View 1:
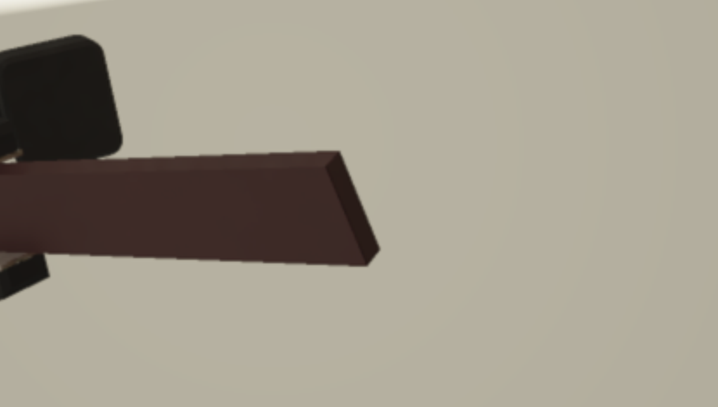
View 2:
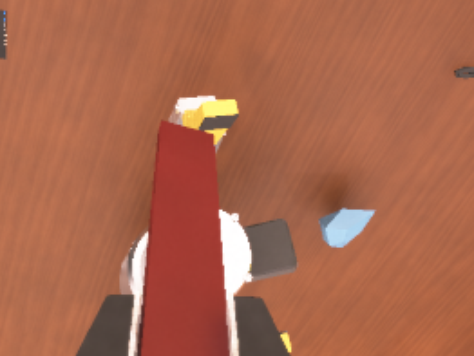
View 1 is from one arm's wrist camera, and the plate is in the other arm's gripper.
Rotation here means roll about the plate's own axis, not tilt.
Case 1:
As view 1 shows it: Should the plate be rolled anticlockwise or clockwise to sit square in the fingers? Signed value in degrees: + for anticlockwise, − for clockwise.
-16

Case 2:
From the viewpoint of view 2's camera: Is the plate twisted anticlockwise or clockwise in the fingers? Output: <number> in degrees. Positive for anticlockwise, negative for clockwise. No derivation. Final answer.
-16

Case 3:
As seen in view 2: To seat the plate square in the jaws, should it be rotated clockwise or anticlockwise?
anticlockwise

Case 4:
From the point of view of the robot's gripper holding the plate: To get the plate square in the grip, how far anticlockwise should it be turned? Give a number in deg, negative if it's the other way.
16
